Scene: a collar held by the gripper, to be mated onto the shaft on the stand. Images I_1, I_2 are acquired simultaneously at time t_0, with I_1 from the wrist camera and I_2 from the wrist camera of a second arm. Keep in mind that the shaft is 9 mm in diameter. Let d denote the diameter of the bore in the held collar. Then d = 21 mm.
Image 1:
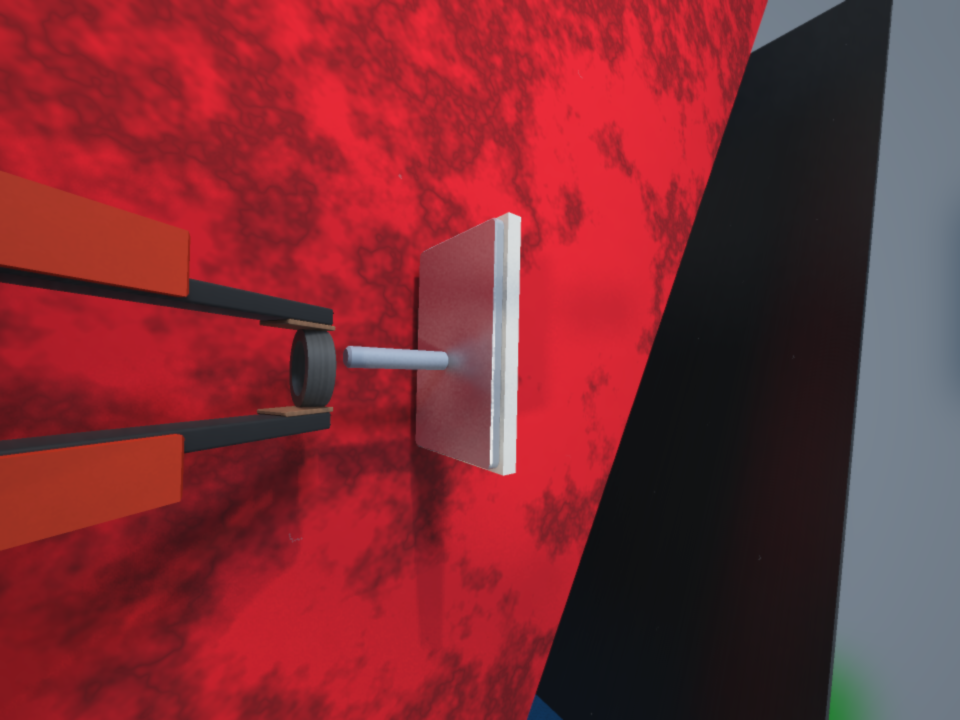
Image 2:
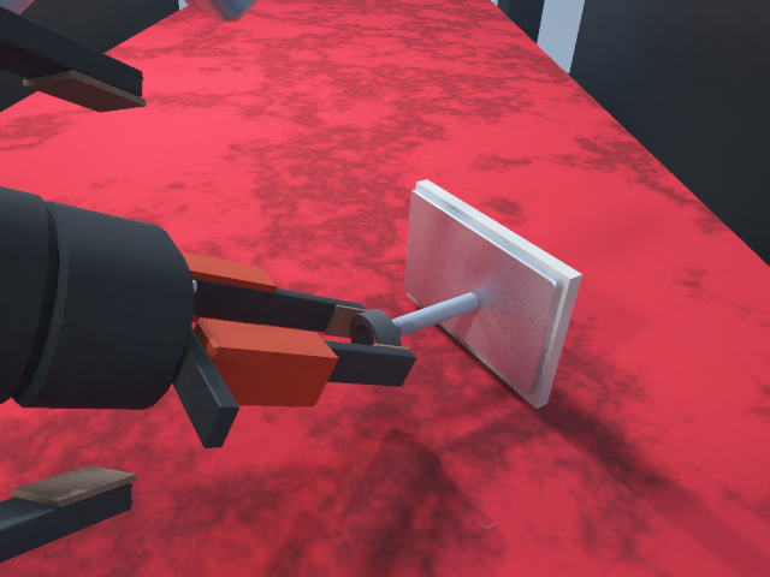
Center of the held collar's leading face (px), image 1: (324, 368)
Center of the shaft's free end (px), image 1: (345, 356)
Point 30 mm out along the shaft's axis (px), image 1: (259, 353)
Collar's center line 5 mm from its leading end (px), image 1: (310, 368)
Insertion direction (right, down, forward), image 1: [0.77, 0.02, 0.63]
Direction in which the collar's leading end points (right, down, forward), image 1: [0.77, 0.03, 0.63]
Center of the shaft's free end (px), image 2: (393, 329)
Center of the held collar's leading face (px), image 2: (384, 340)
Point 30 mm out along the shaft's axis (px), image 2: (336, 349)
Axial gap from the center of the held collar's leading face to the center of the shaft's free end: 8.1 mm
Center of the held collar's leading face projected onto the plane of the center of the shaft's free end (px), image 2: (399, 334)
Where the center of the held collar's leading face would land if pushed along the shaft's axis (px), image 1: (345, 369)

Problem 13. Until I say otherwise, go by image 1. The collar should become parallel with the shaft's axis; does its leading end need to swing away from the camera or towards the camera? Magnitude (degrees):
0 degrees

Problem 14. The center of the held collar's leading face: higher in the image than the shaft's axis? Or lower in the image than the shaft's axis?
Lower
